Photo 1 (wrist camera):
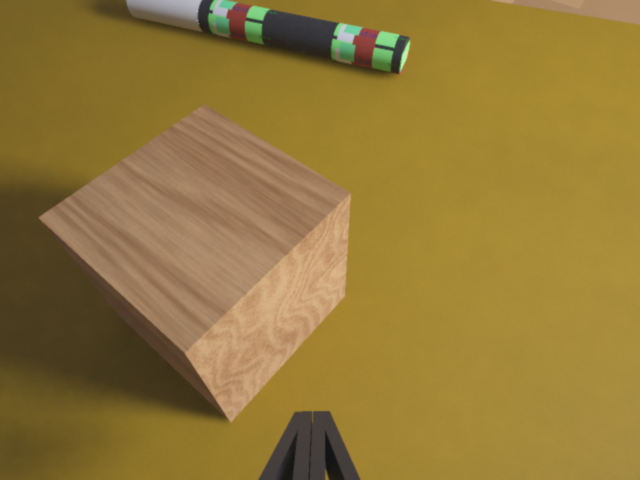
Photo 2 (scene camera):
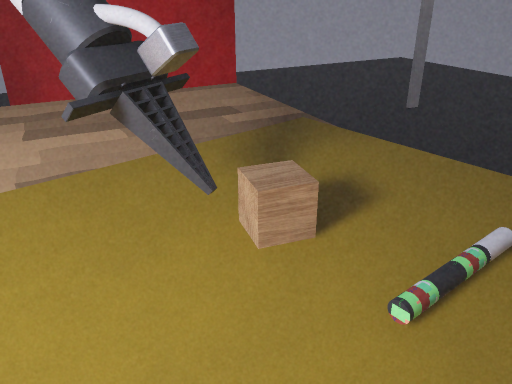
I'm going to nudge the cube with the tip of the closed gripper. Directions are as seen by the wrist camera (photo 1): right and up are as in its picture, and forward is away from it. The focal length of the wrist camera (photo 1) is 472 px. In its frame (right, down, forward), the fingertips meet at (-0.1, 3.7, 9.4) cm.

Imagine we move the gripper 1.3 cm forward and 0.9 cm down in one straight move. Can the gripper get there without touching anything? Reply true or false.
true
